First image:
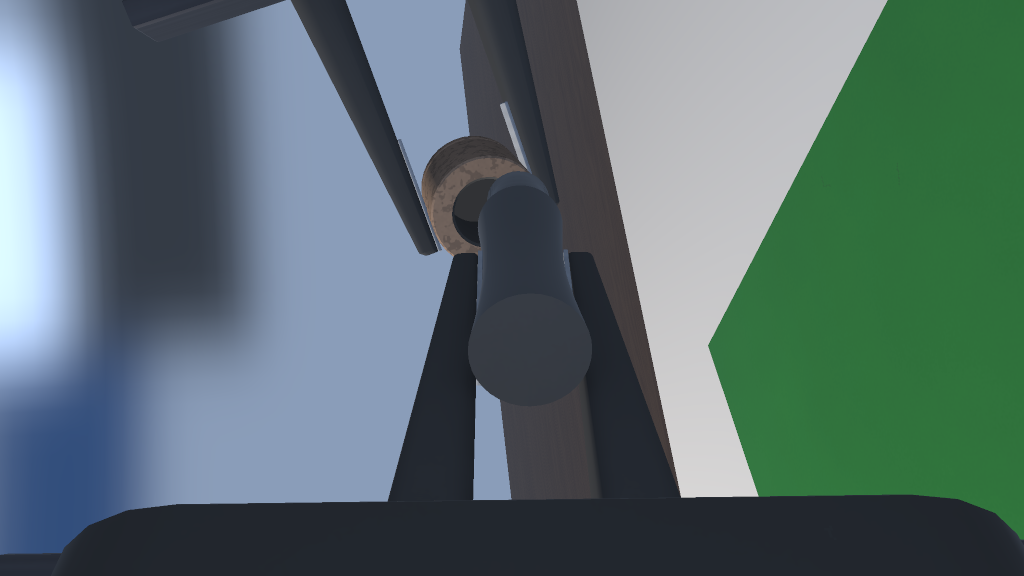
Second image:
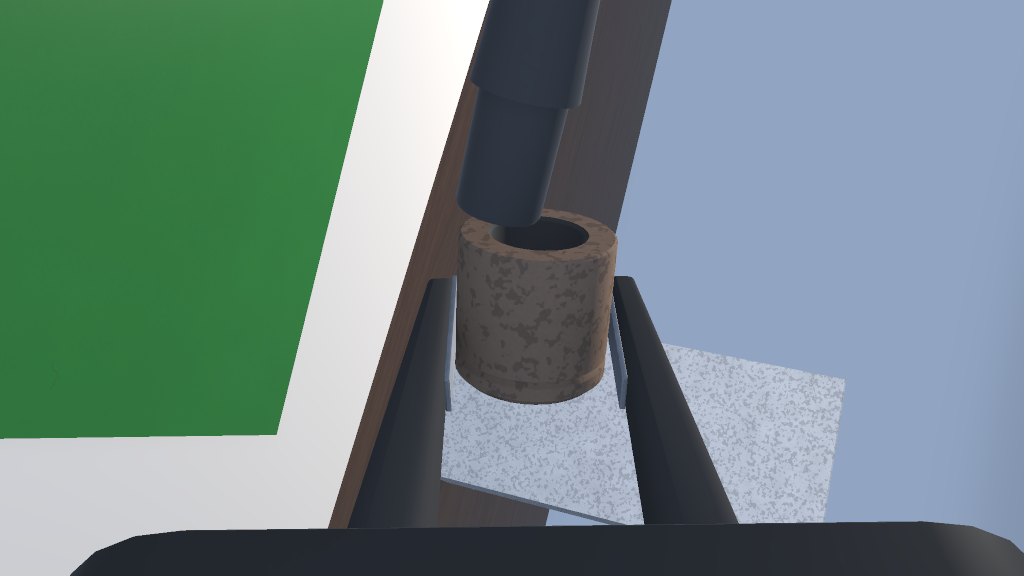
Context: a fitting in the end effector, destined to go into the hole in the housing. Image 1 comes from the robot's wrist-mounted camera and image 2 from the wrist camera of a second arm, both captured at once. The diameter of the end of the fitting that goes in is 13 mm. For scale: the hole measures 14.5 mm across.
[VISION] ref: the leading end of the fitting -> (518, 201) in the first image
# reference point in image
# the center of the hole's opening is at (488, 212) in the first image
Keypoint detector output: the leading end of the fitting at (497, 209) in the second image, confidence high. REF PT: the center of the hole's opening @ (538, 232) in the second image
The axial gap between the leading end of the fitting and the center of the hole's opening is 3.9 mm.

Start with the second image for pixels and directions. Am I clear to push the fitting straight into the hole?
No. Swing the fitting's rear end 10° left and 2° farther from the camera, pivoting on its leading end. Shift the fitting 6 mm right and 2 mm farther from the camera. Then slide it straight in.
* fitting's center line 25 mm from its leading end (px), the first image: (521, 237)
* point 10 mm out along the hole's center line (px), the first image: (496, 226)
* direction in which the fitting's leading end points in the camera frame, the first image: [-0.01, -0.36, 0.93]
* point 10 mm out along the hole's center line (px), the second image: (542, 168)
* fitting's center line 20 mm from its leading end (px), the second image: (528, 78)
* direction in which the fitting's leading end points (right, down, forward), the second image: [-0.22, 0.88, 0.43]
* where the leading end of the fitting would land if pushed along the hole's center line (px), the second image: (496, 233)
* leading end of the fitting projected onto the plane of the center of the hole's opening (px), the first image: (514, 196)
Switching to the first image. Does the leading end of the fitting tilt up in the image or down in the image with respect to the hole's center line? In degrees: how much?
0°
